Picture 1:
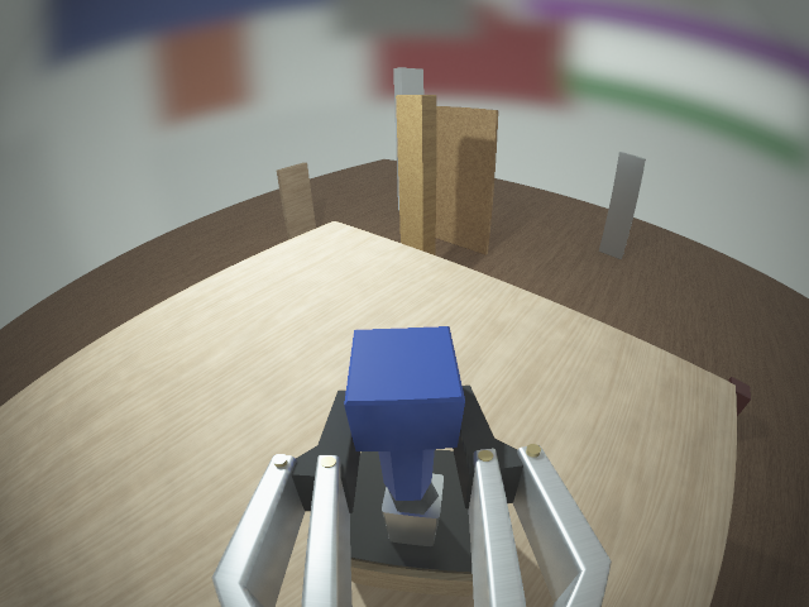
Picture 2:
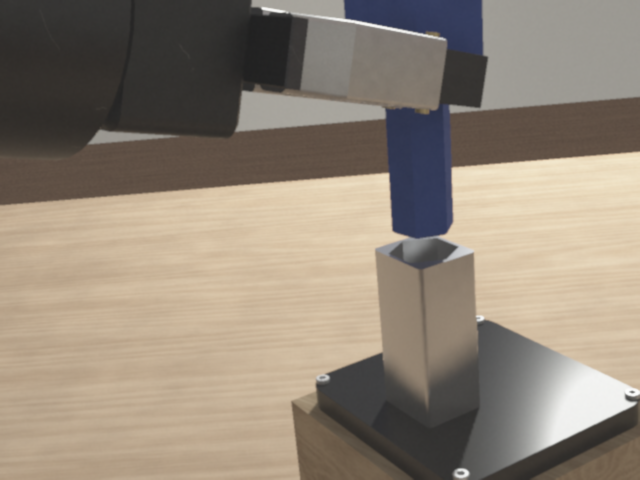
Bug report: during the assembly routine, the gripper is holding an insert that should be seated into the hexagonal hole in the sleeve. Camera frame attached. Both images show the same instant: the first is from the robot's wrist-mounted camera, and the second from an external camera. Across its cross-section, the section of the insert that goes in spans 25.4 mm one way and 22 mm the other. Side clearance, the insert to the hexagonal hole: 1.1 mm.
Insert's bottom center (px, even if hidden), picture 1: (407, 483)
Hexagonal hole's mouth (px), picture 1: (413, 493)
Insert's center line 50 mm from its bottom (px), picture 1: (405, 433)
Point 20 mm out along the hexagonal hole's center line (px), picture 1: (413, 478)
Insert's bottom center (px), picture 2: (423, 229)
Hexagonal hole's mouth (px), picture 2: (423, 250)
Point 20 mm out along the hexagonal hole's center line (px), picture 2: (420, 201)
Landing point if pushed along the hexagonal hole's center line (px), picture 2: (424, 246)
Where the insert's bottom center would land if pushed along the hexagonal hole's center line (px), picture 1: (408, 488)

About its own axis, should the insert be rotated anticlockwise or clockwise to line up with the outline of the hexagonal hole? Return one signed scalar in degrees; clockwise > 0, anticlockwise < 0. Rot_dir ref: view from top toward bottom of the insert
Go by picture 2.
10

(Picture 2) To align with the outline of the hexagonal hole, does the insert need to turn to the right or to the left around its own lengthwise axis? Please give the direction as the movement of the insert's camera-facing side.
Left

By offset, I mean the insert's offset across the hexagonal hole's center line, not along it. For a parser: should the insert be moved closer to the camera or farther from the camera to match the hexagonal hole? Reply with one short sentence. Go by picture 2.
It should be moved closer to the camera.

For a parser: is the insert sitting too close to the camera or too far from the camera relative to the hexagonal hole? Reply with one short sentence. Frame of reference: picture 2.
It is too far from the camera.

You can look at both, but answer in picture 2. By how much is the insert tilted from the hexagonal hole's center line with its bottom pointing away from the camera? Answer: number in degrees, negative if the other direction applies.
-1

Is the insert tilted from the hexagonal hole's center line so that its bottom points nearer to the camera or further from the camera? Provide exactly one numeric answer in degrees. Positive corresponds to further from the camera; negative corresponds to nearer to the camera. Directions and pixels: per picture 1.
-1
